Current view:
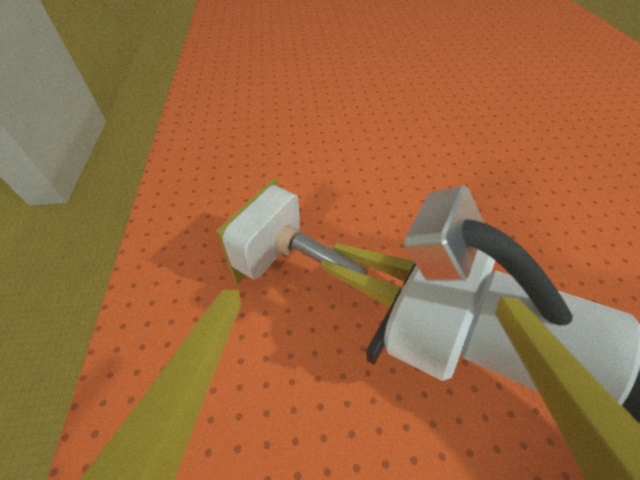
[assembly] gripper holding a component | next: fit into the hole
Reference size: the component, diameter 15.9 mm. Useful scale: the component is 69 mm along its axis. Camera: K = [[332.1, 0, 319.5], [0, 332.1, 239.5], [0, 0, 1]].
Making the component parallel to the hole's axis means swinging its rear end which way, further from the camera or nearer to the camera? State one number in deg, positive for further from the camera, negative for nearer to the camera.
-3
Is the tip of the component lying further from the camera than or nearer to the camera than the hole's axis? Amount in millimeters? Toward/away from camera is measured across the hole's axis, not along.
Can't tell exactly from this view: probably between 6.0 mm nearer and 5.0 mm further. A closer look or another angle would help.
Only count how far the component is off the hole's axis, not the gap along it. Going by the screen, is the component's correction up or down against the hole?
The correction is down on the screen.
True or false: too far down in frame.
False
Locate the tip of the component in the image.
(296, 239)
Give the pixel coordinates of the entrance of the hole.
(293, 242)
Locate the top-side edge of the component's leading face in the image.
(299, 232)
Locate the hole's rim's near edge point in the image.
(290, 241)
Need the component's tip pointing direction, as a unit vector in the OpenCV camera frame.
[-0.84, -0.47, 0.26]
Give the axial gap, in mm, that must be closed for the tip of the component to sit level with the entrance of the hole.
1.4 mm
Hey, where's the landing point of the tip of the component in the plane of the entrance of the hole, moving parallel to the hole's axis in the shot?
(294, 238)
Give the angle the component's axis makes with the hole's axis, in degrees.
3 degrees
